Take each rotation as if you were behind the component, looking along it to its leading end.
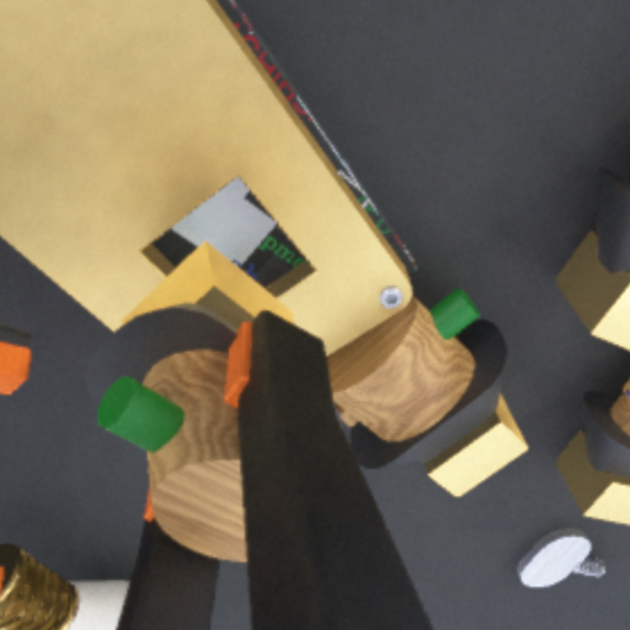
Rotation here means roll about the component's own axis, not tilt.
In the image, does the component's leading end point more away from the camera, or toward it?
Away
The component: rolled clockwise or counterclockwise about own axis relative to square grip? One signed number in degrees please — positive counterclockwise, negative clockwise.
-16
